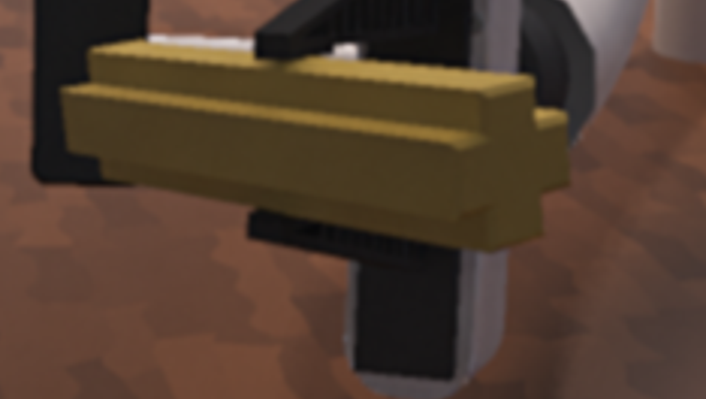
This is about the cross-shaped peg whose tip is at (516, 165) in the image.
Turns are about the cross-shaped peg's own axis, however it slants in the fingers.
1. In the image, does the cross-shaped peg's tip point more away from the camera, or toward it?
Toward
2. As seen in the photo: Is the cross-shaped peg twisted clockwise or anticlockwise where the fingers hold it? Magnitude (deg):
8° anticlockwise
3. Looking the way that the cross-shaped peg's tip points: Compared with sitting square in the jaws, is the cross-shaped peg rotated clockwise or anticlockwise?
Clockwise
